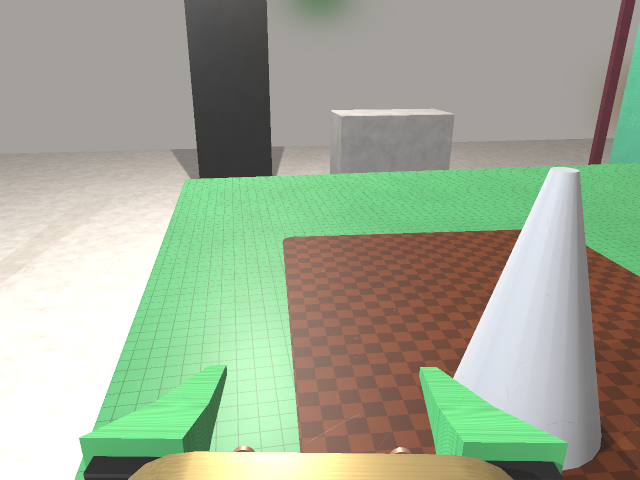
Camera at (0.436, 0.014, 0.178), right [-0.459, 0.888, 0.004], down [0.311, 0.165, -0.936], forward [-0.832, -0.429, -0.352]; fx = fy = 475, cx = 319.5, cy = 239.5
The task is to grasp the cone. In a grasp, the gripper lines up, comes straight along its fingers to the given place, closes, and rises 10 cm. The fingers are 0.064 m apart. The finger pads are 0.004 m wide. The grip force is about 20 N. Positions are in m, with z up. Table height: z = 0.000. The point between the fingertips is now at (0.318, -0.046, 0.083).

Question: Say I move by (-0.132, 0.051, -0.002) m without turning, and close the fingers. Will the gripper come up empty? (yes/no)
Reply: no
